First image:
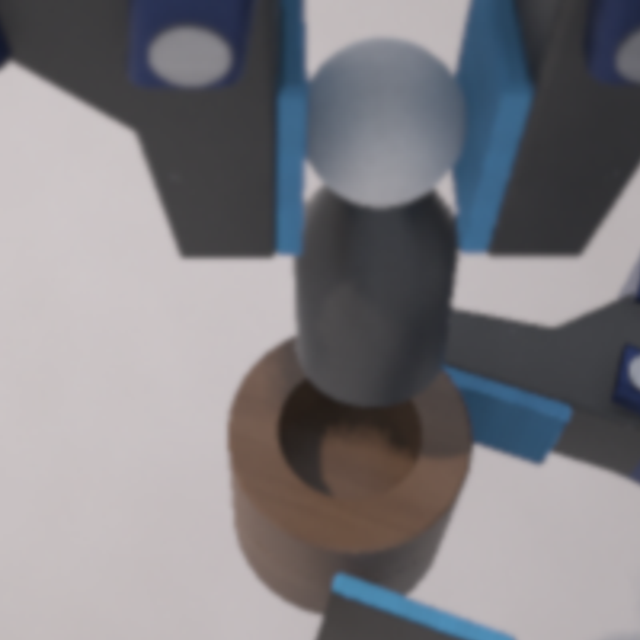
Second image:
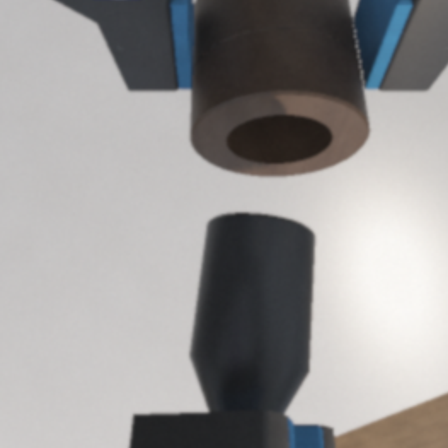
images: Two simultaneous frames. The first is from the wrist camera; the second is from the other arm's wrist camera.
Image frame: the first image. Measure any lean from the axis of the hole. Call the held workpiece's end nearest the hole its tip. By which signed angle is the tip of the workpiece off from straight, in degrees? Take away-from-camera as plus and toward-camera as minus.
-8°
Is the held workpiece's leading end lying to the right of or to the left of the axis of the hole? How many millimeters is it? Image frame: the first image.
right, 0.8 mm
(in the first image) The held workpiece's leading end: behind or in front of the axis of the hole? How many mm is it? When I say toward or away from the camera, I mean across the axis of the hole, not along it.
behind, 3.1 mm
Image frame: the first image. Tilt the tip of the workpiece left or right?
Left
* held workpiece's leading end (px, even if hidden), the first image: (370, 347)
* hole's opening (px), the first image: (349, 430)
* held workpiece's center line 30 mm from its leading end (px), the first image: (382, 109)
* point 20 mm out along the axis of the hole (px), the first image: (362, 337)
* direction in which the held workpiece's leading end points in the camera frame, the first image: [0.05, 0.67, 0.74]
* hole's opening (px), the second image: (279, 141)
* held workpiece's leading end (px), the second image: (261, 227)
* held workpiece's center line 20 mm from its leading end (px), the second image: (245, 399)
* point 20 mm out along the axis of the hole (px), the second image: (288, 283)
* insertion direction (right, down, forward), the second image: [0.00, -0.84, 0.55]
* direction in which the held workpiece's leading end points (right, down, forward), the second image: [0.12, -0.87, 0.47]
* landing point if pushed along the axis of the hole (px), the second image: (257, 140)
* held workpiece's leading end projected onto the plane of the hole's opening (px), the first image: (361, 405)
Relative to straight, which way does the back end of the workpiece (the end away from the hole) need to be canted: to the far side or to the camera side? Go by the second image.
Camera side
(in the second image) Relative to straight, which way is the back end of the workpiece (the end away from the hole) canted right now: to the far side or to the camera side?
Far side
